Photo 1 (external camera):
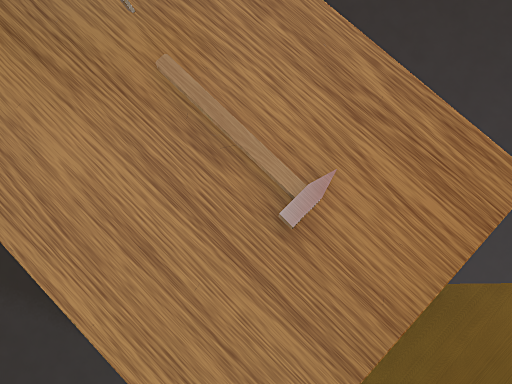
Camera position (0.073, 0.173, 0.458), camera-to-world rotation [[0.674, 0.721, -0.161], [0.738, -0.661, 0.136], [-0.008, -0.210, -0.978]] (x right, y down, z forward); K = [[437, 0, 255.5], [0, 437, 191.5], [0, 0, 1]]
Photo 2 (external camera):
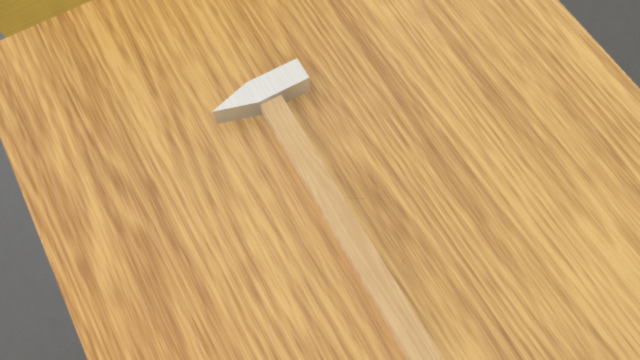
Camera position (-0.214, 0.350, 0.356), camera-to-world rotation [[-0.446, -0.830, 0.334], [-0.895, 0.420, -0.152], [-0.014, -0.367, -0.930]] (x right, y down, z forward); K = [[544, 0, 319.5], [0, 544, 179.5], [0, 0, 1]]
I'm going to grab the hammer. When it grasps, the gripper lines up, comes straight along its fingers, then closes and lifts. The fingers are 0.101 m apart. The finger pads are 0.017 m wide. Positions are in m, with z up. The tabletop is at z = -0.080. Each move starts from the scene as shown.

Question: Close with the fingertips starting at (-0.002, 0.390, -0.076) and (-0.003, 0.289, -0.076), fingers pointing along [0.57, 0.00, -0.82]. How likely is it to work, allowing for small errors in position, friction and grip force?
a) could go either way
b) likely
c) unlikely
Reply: c

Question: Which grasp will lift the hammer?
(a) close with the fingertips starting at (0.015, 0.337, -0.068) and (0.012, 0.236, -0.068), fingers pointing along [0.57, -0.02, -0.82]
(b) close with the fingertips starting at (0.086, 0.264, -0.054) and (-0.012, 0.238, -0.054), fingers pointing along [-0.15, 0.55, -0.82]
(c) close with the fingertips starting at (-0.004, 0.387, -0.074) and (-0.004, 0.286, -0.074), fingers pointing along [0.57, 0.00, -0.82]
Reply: (a)

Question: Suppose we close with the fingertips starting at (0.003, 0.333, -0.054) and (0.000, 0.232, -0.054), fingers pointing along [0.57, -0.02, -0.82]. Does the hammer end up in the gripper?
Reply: No

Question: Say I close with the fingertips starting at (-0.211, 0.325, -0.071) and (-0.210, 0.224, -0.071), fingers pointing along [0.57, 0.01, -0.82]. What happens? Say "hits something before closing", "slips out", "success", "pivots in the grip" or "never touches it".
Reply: pivots in the grip

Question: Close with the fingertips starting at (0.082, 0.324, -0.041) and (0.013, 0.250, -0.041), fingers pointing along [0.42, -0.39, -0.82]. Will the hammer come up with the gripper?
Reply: No.

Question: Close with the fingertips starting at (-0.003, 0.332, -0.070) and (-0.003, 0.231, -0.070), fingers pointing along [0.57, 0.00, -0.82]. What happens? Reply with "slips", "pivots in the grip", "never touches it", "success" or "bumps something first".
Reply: success

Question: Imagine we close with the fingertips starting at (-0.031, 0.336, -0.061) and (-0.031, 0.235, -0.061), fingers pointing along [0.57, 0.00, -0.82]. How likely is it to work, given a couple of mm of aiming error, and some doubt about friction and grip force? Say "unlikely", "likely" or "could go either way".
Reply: could go either way

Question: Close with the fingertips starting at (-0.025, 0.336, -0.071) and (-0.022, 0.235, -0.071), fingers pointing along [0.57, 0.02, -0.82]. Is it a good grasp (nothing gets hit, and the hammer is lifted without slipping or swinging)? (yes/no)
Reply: yes
